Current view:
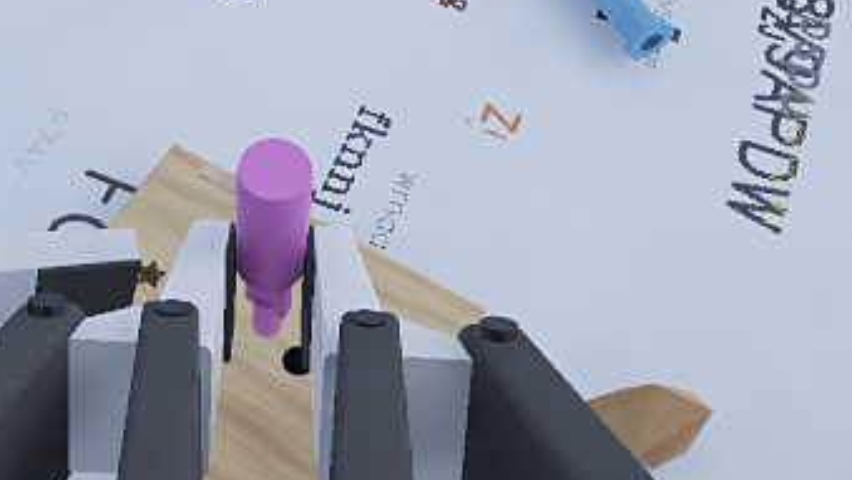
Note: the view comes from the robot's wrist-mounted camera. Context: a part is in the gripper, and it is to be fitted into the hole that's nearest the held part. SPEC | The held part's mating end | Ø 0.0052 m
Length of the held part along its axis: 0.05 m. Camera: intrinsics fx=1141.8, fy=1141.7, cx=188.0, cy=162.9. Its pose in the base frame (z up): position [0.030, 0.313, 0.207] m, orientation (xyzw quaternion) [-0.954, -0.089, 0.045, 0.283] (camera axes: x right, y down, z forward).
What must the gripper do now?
Move the part 6.1 mm right and 1.0 mm farther from the camera. Then slide it straight in.

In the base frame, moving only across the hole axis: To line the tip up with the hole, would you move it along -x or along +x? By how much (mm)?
+x, 6.0 mm

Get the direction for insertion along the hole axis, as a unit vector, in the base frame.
[0.00, 0.00, -1.00]

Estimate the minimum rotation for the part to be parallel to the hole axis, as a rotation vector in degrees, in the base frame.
[0, 0, 0]
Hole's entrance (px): (298, 360)
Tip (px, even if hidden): (266, 325)
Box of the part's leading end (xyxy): [253, 313, 279, 337]
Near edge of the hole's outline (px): (297, 375)
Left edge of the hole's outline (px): (283, 359)
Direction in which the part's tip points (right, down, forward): [0.03, 0.55, 0.84]
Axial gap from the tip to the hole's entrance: 16.0 mm
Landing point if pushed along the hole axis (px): (264, 362)
